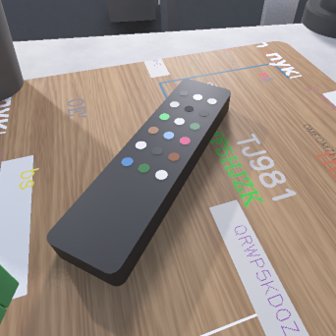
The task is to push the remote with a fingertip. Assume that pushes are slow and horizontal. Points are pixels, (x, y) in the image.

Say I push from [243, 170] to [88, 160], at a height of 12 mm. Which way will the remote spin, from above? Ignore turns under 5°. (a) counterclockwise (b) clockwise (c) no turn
b
